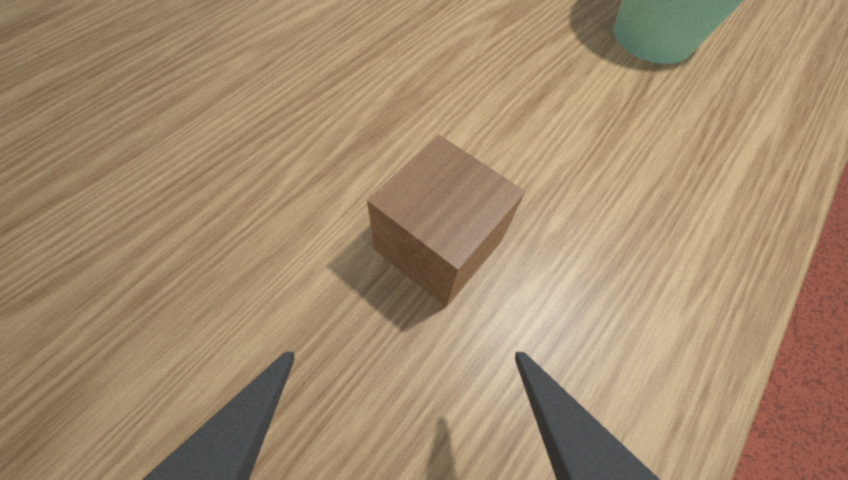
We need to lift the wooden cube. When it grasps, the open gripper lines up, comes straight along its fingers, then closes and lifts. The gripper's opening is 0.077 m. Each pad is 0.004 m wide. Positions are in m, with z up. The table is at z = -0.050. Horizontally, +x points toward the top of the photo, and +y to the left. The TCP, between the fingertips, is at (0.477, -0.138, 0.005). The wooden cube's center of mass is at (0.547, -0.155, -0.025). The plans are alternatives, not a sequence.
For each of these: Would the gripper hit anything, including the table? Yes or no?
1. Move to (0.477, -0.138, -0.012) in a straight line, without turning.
No
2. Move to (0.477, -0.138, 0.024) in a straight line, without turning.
No
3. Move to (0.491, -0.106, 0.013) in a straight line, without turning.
No
